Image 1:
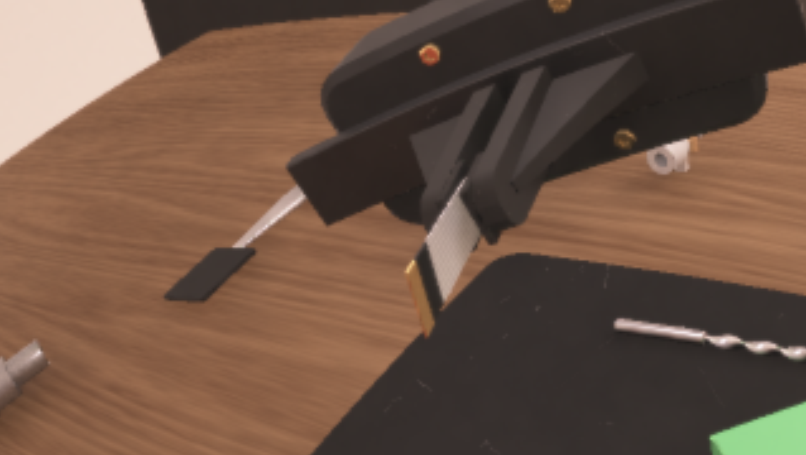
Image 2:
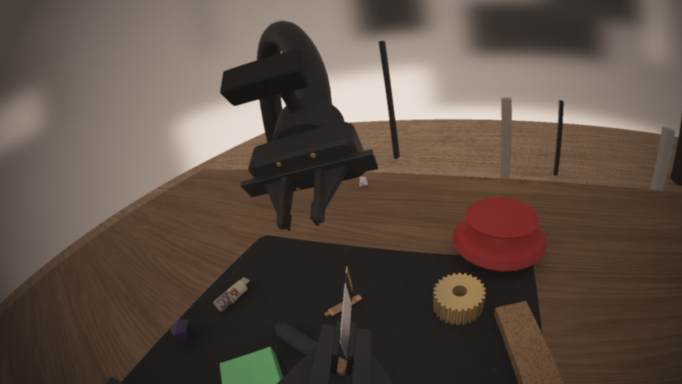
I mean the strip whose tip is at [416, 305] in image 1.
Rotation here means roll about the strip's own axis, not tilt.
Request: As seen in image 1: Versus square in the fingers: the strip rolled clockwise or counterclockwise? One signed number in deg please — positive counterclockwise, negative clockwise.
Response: -15
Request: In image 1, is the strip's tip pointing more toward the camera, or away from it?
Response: Toward
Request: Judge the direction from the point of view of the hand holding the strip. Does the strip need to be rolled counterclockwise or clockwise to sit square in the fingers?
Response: Clockwise
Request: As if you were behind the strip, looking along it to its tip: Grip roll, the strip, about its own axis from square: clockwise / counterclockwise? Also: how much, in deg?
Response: Counterclockwise, 15°
